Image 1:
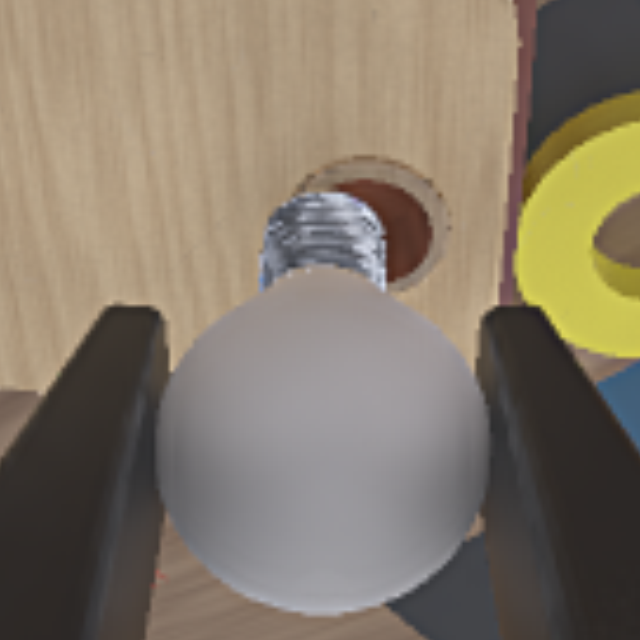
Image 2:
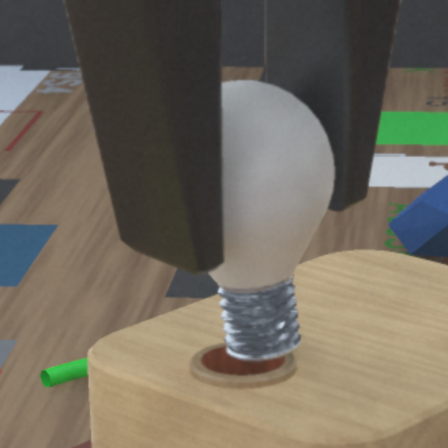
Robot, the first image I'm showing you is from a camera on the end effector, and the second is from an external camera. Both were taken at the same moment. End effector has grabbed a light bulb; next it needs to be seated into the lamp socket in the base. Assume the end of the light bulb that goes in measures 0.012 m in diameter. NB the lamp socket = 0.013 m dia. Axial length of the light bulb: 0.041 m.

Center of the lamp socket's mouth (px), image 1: (367, 234)
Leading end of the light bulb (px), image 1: (322, 234)
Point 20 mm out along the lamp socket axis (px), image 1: (355, 366)
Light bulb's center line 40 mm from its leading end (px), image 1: (322, 573)
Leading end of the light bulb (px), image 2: (263, 347)
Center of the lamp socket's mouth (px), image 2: (243, 359)
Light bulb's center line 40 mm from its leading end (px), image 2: (231, 91)
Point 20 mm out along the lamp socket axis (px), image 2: (241, 233)
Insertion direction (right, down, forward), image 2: [0.02, 0.91, 0.42]
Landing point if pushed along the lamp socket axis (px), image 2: (263, 352)
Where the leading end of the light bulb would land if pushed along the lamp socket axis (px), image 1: (323, 229)
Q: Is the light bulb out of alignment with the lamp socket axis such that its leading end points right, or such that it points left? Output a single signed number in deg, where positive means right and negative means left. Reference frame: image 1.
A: -5.0
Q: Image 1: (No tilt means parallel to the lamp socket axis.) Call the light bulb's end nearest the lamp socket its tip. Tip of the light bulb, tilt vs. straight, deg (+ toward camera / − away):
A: 4.1°
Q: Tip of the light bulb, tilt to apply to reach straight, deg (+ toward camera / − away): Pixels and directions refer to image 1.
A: -4.1°
